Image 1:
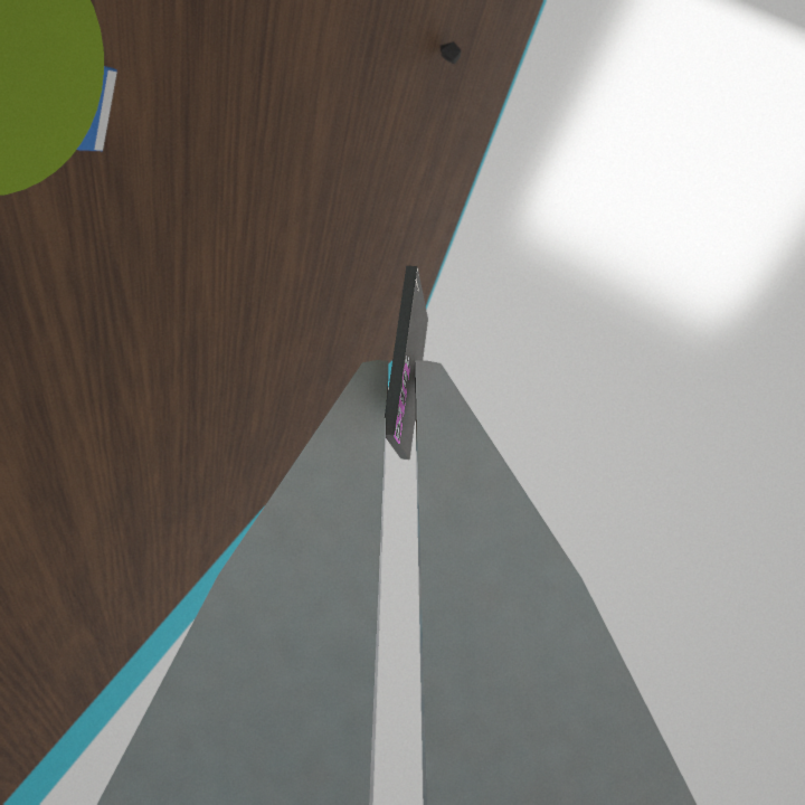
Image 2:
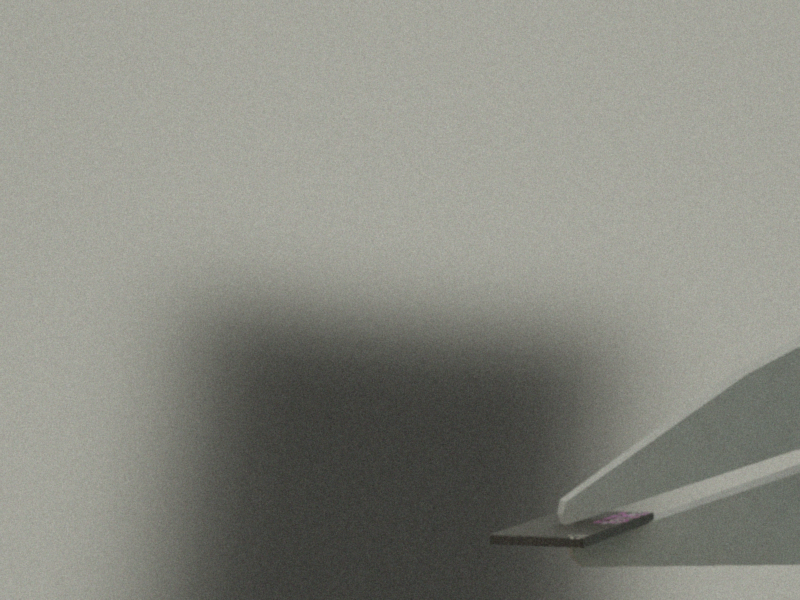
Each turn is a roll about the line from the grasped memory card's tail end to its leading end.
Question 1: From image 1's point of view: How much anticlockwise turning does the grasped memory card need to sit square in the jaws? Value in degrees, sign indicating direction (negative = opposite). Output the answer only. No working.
-7

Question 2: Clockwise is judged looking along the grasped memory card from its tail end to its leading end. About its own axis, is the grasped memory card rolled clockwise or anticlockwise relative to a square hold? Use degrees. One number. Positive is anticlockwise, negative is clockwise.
7

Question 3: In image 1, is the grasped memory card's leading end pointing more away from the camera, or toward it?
away

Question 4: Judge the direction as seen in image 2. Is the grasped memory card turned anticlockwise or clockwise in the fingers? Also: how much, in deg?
clockwise, 7°
